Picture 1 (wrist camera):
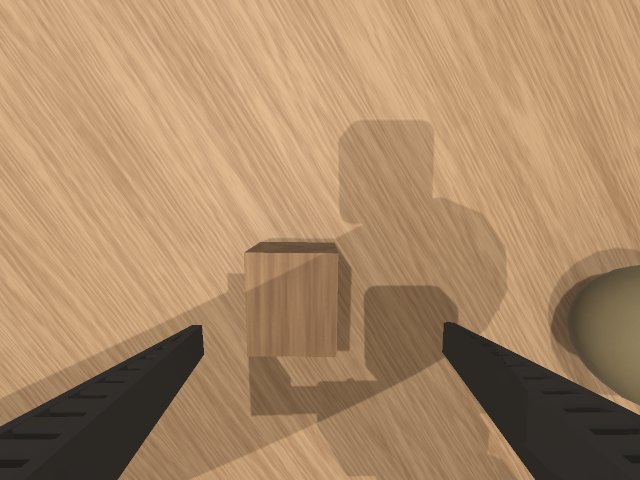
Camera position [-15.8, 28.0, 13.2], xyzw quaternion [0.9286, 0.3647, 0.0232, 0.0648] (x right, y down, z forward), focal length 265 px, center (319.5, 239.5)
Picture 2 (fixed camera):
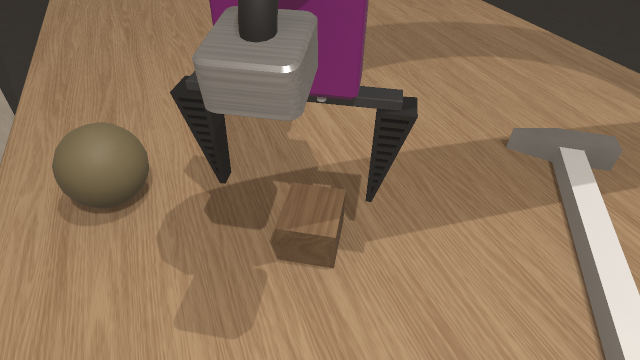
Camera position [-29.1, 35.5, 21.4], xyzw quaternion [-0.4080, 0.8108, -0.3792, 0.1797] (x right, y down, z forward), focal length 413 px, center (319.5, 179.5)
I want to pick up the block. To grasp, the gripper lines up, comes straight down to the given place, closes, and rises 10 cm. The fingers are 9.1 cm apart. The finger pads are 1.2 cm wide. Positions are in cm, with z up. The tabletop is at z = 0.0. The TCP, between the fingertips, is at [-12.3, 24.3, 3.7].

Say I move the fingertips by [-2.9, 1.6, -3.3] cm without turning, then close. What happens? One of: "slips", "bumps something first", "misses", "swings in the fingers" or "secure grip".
secure grip
